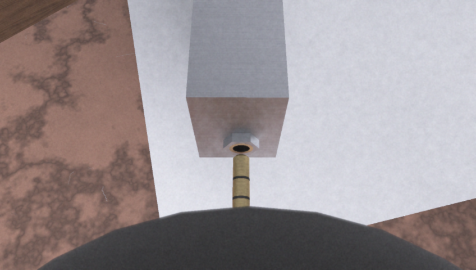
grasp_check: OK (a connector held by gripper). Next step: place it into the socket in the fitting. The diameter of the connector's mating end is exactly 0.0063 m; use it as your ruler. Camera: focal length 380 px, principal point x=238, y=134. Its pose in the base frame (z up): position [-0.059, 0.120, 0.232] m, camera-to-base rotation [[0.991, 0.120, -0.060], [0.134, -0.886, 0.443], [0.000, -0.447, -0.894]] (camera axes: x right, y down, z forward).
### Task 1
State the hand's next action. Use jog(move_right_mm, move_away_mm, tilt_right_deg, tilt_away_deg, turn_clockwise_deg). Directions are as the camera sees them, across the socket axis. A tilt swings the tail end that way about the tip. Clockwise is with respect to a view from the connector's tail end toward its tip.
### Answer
jog(0.0, 0.1, 0, 0, 0)
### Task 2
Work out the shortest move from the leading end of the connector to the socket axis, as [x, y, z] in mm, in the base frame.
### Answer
[0.0, 0.0, -0.1]
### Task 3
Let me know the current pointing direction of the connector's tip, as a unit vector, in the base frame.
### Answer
[-0.13, 0.99, 0.00]
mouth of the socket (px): x=241, y=148
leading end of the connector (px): x=241, y=156
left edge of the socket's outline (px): x=232, y=148
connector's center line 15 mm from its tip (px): x=241, y=194
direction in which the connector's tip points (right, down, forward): [0.01, -0.90, 0.44]
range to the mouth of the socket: 14.8 cm
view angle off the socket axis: 65°
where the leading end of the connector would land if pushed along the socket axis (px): x=241, y=148
